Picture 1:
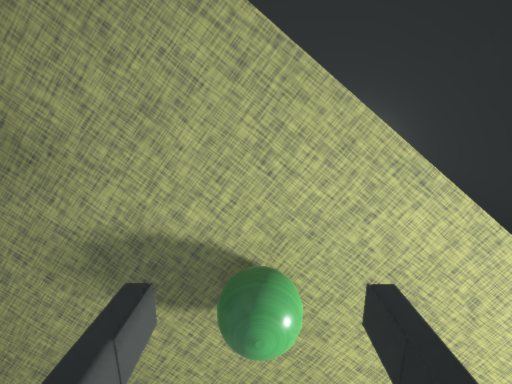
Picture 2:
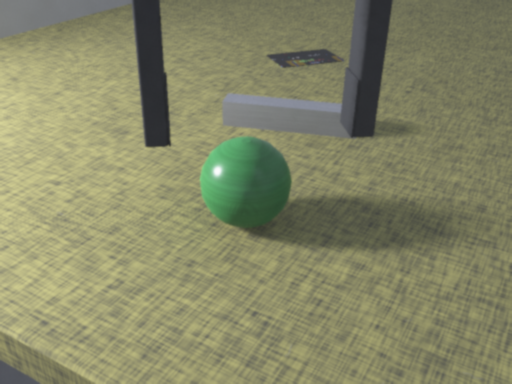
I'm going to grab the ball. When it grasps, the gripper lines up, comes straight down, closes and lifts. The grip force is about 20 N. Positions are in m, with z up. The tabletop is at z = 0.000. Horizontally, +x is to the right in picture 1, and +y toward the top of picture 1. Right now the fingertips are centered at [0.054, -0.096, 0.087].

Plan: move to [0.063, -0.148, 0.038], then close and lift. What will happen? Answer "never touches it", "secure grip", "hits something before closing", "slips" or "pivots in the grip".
secure grip

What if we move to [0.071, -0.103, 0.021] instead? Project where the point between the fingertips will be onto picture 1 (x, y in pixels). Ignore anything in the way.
[283, 250]
